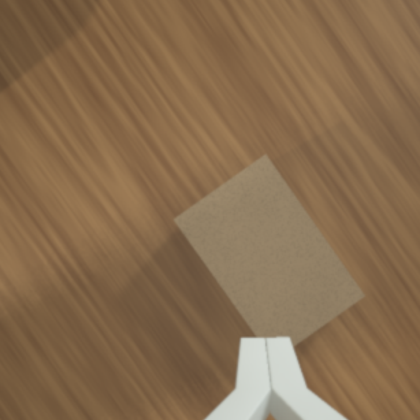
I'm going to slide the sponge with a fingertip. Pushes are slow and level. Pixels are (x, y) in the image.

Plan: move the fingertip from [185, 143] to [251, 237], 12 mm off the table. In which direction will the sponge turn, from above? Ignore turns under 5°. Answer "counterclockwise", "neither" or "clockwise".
neither
